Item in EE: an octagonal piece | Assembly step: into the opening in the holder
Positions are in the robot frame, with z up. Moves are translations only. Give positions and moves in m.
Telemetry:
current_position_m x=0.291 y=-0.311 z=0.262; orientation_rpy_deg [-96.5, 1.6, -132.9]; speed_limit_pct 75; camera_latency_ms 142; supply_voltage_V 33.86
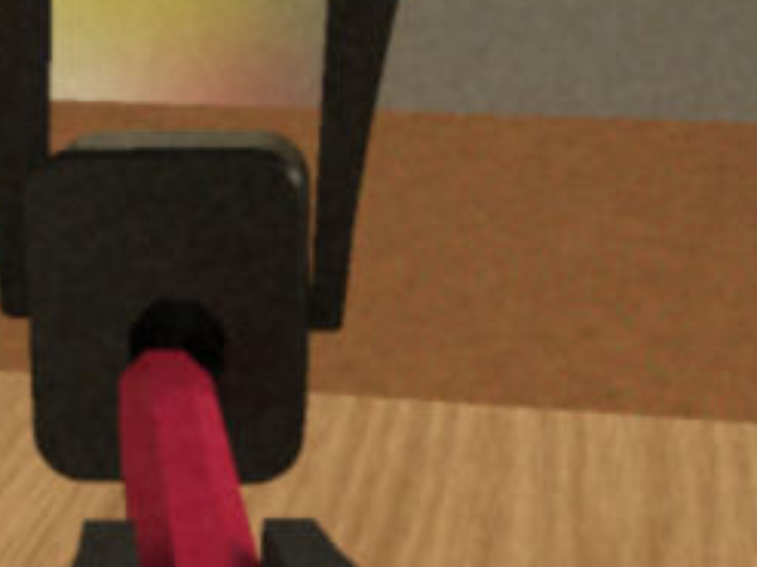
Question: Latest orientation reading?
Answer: [-96.5, 1.6, -132.9]
